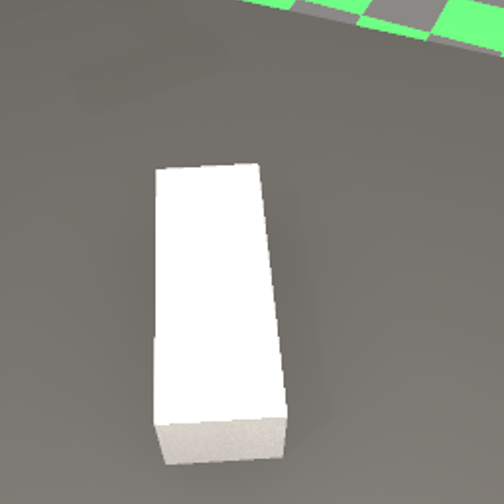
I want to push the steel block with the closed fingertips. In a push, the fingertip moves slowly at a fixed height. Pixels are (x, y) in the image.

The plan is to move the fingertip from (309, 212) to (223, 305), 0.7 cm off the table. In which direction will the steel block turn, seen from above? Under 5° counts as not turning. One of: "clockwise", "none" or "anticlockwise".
anticlockwise
